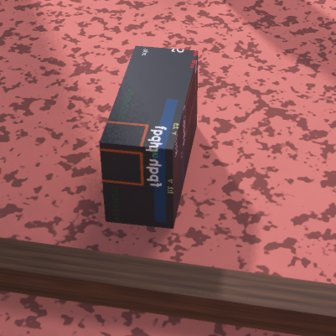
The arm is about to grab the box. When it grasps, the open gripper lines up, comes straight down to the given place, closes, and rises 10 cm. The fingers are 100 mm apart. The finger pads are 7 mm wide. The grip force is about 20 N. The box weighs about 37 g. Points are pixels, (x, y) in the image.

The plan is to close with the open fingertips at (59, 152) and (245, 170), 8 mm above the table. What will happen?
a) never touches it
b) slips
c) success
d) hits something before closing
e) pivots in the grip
c
